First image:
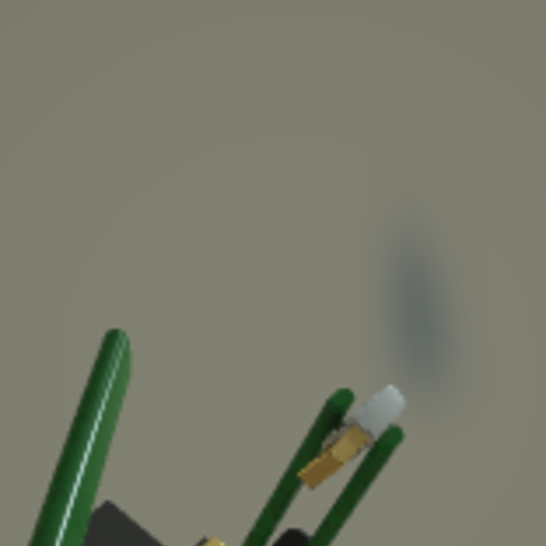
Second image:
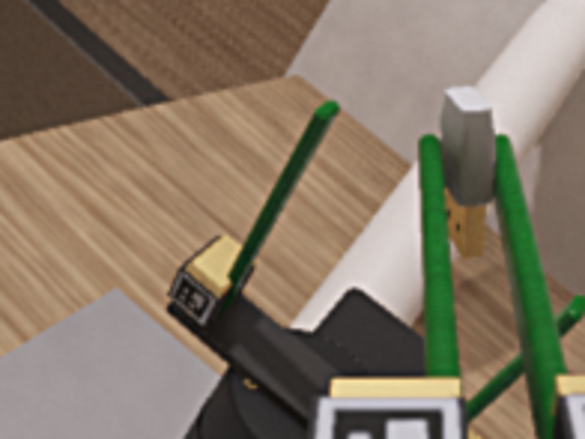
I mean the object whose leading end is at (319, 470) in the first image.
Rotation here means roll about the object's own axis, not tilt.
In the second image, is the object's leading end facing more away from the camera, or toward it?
away
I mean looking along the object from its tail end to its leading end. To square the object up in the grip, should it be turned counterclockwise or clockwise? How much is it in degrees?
15.8° clockwise
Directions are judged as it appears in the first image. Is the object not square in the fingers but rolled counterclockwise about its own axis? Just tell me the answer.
no
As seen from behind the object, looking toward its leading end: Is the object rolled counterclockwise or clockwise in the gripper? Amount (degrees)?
15.8° counterclockwise
